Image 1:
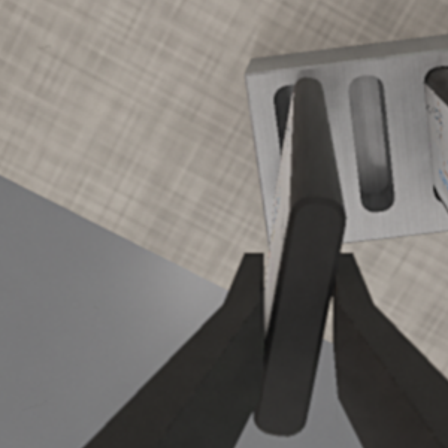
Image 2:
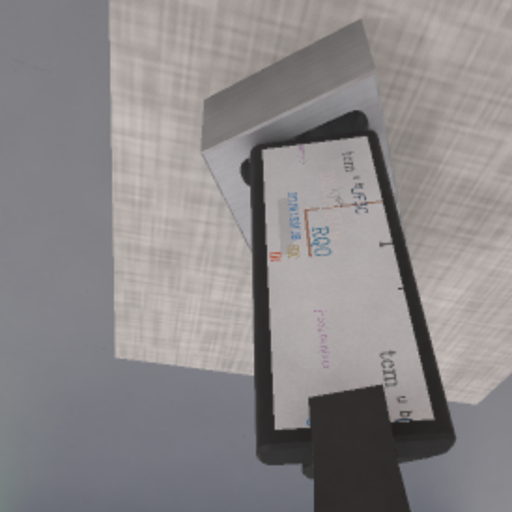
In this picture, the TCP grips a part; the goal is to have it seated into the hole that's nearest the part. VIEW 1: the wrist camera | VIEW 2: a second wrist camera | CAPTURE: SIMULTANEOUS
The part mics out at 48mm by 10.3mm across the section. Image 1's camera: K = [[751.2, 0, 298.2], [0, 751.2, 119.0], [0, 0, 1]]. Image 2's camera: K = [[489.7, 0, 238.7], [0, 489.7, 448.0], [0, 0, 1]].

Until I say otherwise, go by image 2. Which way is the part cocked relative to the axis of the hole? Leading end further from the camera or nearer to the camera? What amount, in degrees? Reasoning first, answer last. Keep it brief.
If it were straight, the part would be seen about 30° from end-on
It's seen about 30° from end-on
Its rear end leans 30 - 30 = 0°
So: 0 deg
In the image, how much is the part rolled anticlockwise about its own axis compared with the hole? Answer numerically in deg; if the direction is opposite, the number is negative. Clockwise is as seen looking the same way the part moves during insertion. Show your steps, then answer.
Across its leading end, its midline runs from [252, 157] to [374, 141]
Matched to the hole, that would run from [257, 174] to [374, 122]
So it's rolled about 17° clockwise
So: -17
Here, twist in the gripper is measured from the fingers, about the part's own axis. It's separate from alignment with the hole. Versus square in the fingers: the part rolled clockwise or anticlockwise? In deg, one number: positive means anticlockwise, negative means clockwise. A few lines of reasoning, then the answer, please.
Across its leading end, its midline runs from [252, 157] to [374, 141]
Square in the fingers, that would run from [254, 167] to [375, 130]
So it's rolled about 10° clockwise
So: -10
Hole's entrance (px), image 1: [298, 154]
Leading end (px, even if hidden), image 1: [298, 143]
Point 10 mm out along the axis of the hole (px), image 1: [298, 161]
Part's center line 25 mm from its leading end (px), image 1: [298, 163]
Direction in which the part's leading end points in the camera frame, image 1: [0.00, -0.22, 0.98]
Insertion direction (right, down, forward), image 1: [0.00, -0.22, 0.98]
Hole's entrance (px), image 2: [302, 151]
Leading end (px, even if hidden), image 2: [313, 149]
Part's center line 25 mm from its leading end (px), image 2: [318, 189]
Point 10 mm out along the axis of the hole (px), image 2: [303, 166]
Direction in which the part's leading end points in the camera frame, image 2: [0.00, -0.87, 0.50]
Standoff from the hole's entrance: 0.9 mm
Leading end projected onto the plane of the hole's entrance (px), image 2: [312, 148]
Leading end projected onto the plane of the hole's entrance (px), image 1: [298, 143]
